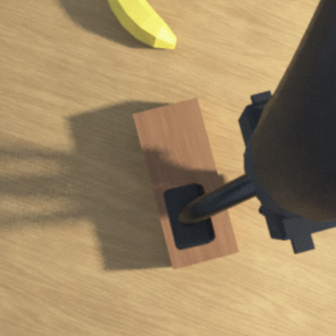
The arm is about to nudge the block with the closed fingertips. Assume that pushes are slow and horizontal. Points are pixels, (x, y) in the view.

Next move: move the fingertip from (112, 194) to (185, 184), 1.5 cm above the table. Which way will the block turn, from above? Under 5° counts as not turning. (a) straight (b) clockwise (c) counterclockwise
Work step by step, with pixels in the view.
In the view, it goes mostly right.
The center of mass is at (185, 183).
The push's line passes through the center of mass.
Pushing right, through the center of mass, slides it with almost no turn.
Answer: a
